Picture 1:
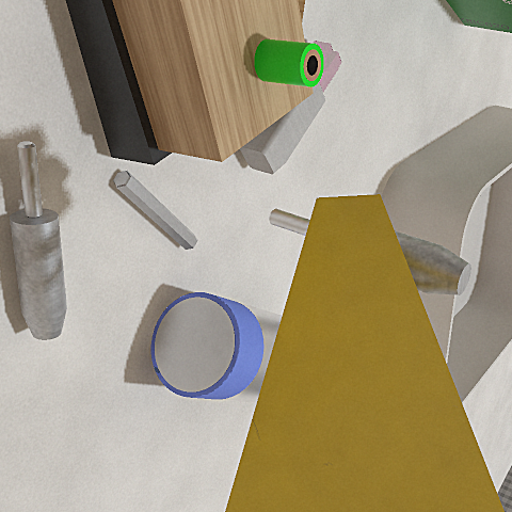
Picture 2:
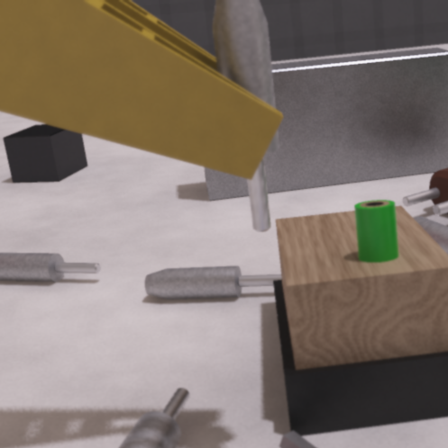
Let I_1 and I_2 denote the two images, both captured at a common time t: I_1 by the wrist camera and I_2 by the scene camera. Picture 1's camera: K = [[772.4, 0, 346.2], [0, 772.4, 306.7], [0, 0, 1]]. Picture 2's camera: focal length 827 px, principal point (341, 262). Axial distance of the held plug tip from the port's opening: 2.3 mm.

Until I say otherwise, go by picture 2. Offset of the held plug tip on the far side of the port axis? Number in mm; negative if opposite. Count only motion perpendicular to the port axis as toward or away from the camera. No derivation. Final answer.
-27.8
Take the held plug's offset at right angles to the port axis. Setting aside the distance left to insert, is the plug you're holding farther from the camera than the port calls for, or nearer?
Nearer
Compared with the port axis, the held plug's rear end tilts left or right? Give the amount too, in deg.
Right, 1°
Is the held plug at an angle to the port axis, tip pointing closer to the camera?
No
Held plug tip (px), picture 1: (272, 215)
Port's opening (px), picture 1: (312, 65)
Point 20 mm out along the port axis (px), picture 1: (383, 73)
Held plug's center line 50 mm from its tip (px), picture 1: (462, 278)
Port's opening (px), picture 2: (374, 204)
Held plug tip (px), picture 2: (262, 229)
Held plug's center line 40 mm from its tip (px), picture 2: (241, 42)
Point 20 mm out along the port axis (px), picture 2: (368, 124)
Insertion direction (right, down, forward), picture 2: [0.09, 0.96, 0.27]
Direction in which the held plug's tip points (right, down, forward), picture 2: [0.07, 0.93, 0.37]
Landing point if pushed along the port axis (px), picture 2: (263, 240)
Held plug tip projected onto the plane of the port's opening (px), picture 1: (264, 214)
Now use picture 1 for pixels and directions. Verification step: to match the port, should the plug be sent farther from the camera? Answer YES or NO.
YES
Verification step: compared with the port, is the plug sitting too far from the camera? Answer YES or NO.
NO
